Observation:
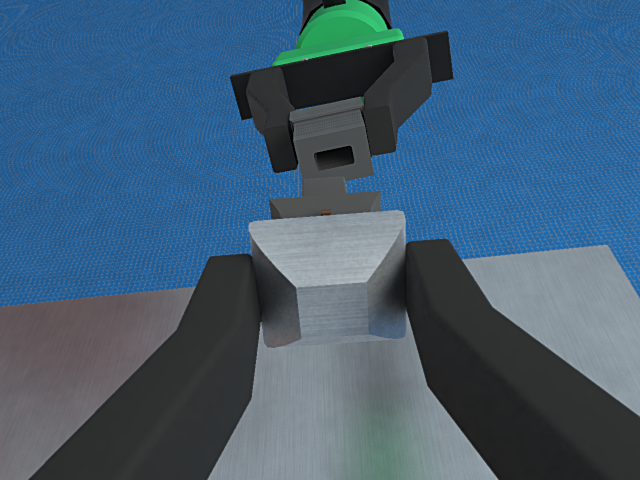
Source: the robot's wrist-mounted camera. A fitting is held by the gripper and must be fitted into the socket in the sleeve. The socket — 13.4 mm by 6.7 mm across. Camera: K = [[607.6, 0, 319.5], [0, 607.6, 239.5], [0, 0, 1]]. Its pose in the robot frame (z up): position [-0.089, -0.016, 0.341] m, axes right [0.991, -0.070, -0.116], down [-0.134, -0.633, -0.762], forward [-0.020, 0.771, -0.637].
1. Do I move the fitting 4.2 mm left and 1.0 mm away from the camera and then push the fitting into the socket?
No. That move goes the wrong way. Twist the fitting 8° counterclockwise, as seen from its tail end. Move the fitting 4.2 mm right and 1.0 mm away from the camera. Then push it straight in.

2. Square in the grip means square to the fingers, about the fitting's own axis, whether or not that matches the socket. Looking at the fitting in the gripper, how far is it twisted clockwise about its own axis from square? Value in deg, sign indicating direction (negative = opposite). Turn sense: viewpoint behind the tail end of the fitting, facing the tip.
0

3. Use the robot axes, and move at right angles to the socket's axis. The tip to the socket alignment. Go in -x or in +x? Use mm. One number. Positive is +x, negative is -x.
4.2

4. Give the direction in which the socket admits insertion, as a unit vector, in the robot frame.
[0.02, 0.97, -0.23]

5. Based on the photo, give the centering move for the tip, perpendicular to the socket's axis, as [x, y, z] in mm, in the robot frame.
[4.2, -0.3, -1.0]

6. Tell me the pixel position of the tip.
(323,186)

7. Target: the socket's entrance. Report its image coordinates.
(334,158)

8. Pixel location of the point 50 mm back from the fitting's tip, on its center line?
(329,266)

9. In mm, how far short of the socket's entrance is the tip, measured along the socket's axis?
28.1 mm

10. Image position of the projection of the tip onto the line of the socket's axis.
(338,188)

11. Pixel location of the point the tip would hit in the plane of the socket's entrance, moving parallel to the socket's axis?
(321,156)
